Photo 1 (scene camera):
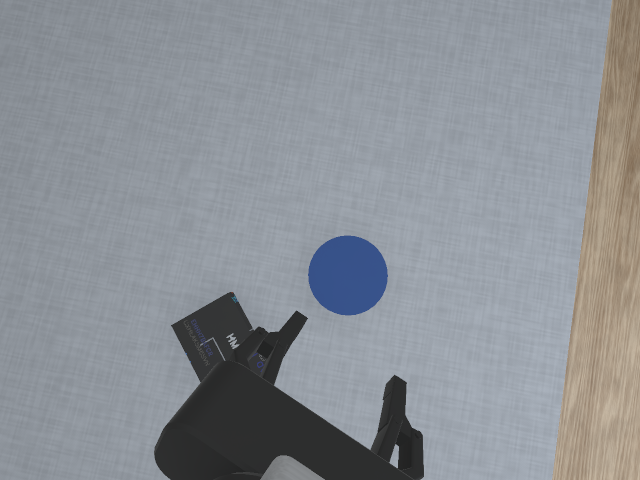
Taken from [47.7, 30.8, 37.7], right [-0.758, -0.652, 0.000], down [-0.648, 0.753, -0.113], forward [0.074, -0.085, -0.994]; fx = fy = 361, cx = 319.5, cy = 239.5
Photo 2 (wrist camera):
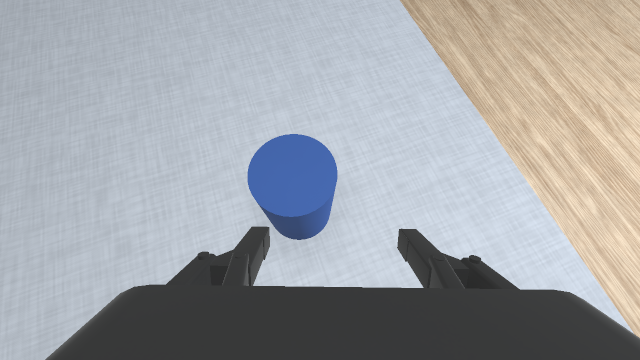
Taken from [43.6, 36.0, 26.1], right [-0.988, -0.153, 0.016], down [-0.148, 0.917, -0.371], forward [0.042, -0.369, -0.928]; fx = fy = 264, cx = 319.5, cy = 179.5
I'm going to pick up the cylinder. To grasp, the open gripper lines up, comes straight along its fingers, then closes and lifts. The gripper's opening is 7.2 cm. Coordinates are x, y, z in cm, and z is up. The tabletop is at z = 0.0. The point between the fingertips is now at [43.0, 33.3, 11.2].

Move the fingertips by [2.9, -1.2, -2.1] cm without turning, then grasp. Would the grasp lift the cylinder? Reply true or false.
false

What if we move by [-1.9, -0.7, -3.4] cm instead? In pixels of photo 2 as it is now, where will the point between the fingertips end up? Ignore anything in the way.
[360, 239]

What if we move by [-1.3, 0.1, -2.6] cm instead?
[350, 249]
